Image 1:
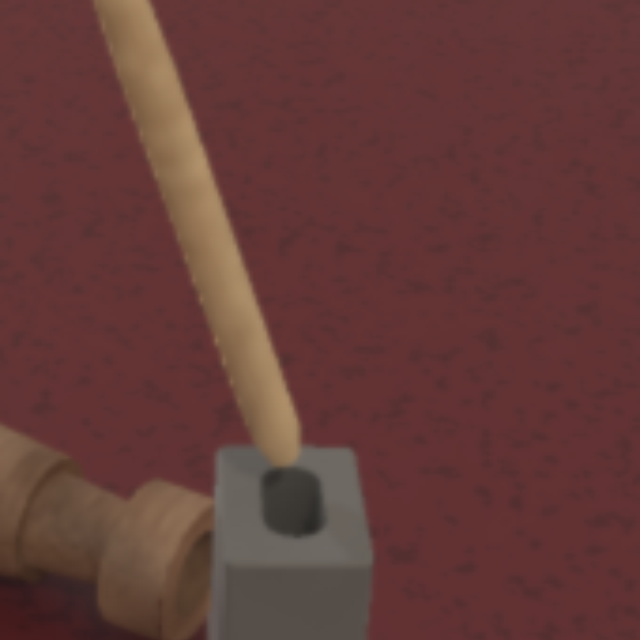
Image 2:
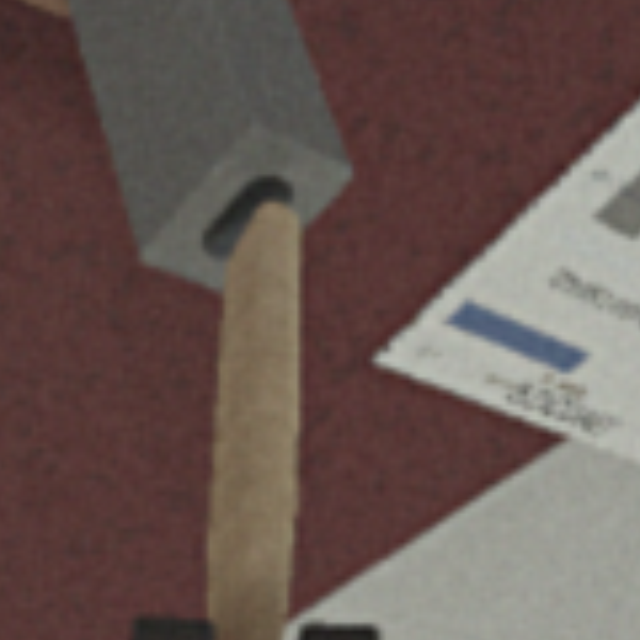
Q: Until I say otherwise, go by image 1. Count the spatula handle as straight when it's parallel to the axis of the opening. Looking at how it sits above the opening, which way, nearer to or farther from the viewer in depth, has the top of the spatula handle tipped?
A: Toward the viewer
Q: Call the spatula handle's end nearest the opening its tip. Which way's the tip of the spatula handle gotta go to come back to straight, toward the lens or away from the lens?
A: Toward
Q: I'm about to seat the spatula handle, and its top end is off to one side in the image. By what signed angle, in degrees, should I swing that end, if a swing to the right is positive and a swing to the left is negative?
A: 19°
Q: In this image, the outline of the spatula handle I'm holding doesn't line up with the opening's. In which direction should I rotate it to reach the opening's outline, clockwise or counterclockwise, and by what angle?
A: Clockwise, 9°.
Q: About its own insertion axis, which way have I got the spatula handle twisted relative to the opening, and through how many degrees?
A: Counterclockwise, through 9 degrees.
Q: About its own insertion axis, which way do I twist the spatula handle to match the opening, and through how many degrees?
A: Clockwise, through 9 degrees.
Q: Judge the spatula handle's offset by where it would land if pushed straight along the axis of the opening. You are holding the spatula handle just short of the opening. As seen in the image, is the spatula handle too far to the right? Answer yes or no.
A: No
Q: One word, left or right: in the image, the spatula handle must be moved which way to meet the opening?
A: right
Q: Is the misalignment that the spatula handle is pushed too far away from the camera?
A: Yes
